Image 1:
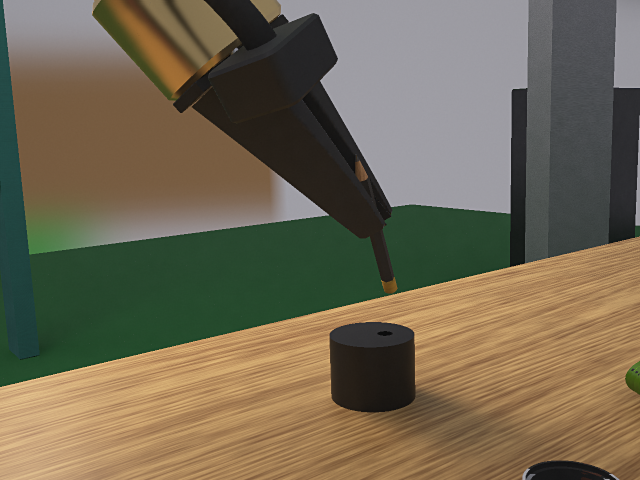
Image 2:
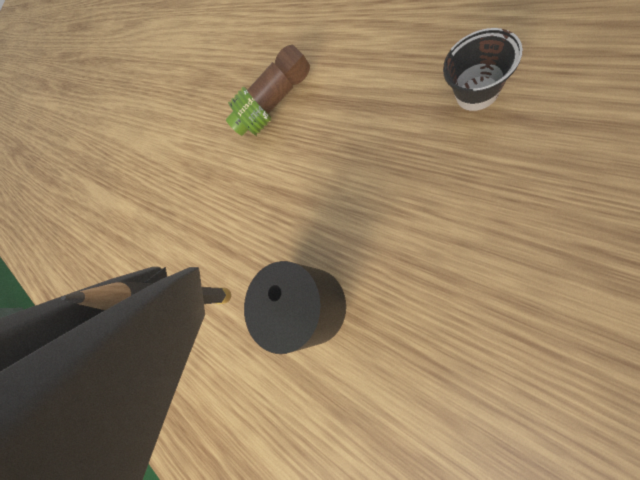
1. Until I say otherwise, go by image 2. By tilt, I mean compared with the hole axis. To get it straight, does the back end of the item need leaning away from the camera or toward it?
Away from the camera
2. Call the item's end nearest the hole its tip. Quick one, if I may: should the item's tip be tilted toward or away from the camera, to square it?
Toward
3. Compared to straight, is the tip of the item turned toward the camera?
No
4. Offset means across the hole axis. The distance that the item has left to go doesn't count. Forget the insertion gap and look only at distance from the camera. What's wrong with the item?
Too far from the camera.
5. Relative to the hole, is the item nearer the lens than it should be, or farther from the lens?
Farther
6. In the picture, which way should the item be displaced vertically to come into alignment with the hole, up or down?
Up
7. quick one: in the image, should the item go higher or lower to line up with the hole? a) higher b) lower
a
